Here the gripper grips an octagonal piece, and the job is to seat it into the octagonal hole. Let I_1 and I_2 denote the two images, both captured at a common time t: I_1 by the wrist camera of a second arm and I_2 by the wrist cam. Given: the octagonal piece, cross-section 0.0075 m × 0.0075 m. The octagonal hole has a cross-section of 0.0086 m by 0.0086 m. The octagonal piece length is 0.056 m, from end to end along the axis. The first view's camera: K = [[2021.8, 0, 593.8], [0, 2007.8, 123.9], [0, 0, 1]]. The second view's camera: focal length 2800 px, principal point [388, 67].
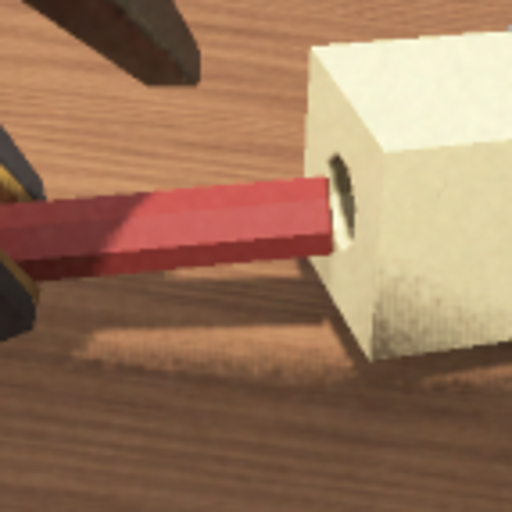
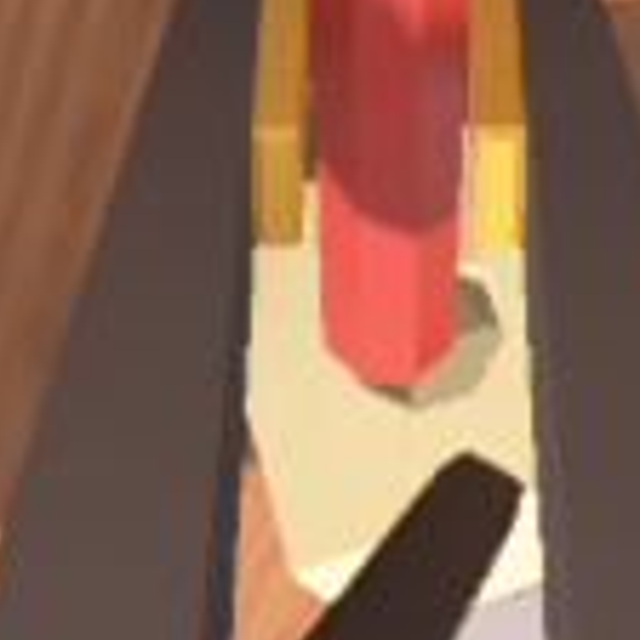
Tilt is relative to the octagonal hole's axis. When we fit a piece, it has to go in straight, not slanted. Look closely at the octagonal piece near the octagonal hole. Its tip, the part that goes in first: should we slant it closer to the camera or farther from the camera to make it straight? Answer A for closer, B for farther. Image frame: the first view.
B
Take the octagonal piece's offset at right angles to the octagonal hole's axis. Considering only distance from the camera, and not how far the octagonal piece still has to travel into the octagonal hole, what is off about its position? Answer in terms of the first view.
It is too close to the camera
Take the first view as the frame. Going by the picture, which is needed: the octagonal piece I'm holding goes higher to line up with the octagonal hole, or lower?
higher
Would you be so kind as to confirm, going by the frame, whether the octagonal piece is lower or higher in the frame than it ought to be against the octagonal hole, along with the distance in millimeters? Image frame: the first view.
Lower, 1.2 mm
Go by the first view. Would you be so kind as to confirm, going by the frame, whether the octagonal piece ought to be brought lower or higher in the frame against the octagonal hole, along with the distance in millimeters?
Higher, 1.2 mm
